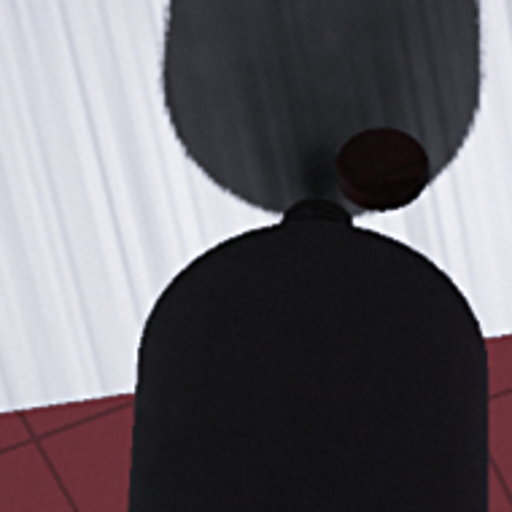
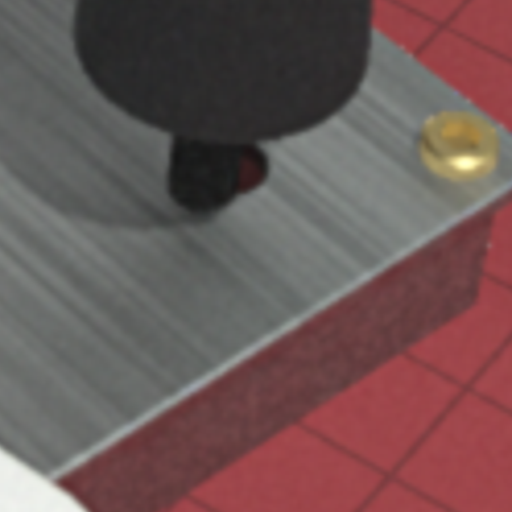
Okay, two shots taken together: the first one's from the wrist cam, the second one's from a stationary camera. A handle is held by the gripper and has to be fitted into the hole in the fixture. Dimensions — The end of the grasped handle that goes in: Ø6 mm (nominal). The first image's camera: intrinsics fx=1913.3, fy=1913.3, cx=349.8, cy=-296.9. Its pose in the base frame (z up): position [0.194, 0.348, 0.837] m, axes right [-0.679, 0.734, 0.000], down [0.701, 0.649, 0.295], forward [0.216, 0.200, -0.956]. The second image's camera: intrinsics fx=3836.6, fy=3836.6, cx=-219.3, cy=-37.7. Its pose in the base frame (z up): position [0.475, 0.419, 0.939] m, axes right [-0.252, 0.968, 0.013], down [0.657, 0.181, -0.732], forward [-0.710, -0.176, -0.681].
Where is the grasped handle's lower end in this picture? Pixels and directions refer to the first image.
(316, 229)
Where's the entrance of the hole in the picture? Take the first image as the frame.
(382, 170)
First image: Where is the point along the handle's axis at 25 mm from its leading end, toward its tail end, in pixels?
(310, 450)
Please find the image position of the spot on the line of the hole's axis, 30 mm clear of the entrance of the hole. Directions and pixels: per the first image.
(389, 428)
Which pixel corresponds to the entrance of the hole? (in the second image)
(225, 163)
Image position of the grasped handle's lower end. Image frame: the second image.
(201, 189)
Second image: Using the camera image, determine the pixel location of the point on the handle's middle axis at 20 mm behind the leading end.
(223, 14)
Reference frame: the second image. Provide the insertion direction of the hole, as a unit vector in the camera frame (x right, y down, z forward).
[-0.01, 0.73, 0.68]
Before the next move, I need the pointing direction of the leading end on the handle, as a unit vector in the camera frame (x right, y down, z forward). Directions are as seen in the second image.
[-0.01, 0.73, 0.68]
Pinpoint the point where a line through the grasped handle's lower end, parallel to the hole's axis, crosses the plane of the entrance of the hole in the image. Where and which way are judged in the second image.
(198, 211)
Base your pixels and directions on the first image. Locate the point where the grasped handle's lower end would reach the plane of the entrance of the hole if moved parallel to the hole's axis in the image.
(317, 210)
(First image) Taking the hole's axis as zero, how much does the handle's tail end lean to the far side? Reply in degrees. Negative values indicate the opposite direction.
0.0
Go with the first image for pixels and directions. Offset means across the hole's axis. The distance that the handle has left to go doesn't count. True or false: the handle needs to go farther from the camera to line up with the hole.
False
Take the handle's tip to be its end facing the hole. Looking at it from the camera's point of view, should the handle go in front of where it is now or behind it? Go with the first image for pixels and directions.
front
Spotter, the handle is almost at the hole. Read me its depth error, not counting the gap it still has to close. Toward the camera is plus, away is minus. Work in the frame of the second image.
+6 mm
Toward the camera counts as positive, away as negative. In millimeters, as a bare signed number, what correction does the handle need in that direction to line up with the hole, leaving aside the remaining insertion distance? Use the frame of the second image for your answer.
-6
